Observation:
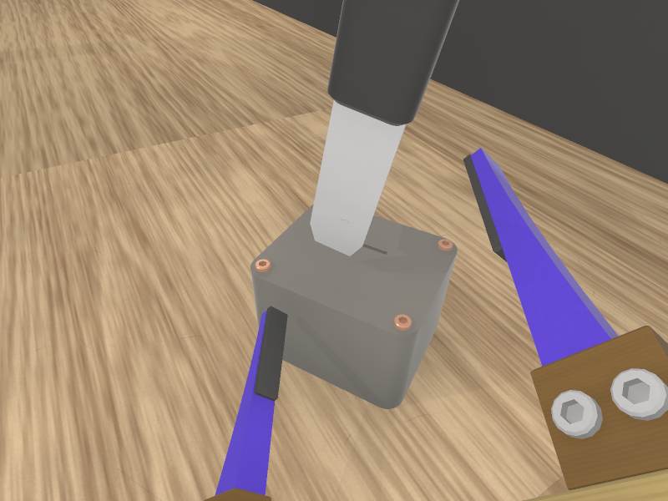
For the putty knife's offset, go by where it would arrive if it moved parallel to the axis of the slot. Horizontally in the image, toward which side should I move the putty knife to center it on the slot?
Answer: The right.

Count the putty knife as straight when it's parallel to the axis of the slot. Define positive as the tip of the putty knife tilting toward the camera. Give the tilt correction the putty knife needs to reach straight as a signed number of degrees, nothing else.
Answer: 11

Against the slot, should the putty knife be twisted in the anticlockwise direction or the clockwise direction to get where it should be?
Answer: clockwise

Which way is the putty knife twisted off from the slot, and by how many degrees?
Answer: Counterclockwise, 6°

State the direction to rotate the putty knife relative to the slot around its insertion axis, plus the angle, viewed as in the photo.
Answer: clockwise, 6°

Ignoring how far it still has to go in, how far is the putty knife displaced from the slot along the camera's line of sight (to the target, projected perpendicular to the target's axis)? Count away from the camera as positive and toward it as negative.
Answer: -18 mm

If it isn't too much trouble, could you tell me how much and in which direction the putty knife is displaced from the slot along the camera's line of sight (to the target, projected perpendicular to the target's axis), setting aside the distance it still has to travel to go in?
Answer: 18 mm toward the camera

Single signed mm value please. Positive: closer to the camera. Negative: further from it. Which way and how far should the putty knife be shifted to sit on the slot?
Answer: -18

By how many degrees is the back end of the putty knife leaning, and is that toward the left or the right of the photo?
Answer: 9°, toward the right.
